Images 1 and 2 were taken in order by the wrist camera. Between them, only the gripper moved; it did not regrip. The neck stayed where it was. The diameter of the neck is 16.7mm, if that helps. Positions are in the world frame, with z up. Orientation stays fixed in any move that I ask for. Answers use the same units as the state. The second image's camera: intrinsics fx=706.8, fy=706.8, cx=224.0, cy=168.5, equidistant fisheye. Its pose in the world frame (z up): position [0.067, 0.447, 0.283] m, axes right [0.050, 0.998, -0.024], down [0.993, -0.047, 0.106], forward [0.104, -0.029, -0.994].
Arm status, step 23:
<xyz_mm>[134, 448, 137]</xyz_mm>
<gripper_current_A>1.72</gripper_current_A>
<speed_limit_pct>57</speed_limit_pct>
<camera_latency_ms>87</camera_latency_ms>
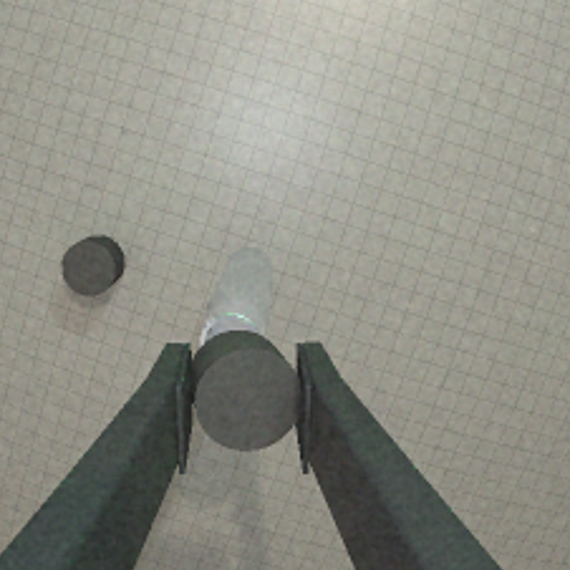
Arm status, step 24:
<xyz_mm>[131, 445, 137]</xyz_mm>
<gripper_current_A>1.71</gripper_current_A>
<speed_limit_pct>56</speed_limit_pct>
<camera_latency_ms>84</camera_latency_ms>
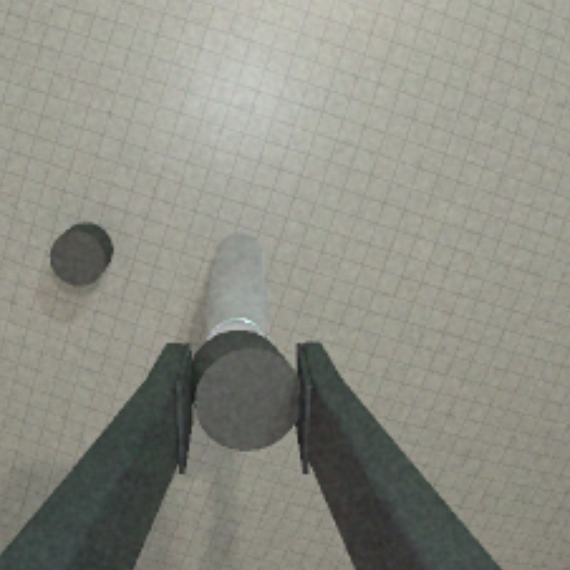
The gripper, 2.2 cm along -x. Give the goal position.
[109, 445, 137]
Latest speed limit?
56%
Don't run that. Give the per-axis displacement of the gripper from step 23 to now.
[-3, -3, 0]
